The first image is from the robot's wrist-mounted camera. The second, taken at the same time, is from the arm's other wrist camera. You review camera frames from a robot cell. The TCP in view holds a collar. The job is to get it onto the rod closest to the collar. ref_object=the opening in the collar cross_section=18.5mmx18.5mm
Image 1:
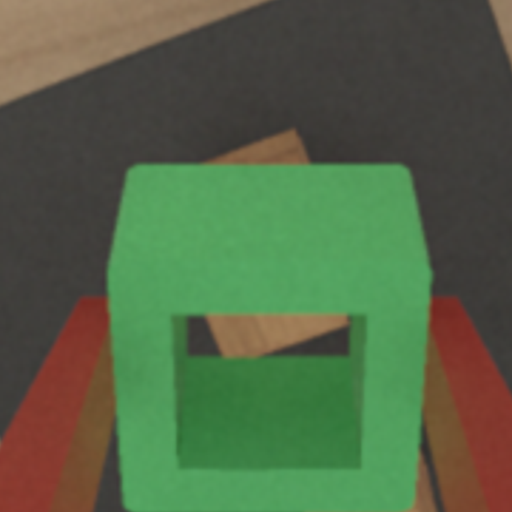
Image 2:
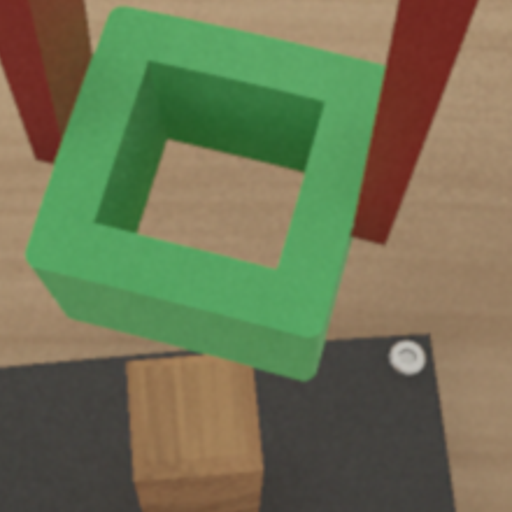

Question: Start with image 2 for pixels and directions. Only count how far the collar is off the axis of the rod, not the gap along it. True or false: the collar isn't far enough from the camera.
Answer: False

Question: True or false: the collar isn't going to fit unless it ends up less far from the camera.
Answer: True

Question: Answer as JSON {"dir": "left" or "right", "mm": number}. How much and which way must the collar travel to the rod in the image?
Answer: {"dir": "left", "mm": 4}

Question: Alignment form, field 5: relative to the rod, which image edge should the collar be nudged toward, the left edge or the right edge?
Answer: Left edge

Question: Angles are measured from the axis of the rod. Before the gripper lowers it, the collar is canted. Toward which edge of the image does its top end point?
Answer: Left

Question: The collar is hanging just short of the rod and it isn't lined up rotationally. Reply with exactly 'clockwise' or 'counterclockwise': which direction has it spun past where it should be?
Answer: clockwise

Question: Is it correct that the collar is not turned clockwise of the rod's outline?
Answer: No

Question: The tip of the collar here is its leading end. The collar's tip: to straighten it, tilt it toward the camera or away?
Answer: Toward, by 10°.

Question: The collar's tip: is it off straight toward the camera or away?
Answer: Away, by 10°.
